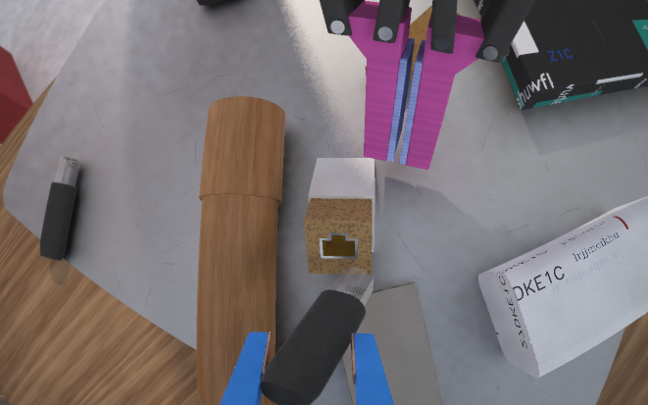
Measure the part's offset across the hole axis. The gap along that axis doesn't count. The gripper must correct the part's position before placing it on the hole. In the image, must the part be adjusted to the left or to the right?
To the left

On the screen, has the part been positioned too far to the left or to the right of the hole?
It has been positioned too far to the right.

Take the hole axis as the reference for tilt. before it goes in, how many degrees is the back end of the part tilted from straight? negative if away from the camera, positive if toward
-2°

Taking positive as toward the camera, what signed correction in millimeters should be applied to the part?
+8 mm

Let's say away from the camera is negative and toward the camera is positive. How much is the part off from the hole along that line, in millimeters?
-8 mm

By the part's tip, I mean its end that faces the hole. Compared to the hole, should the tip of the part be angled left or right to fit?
Left.

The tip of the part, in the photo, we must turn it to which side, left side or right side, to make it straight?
left
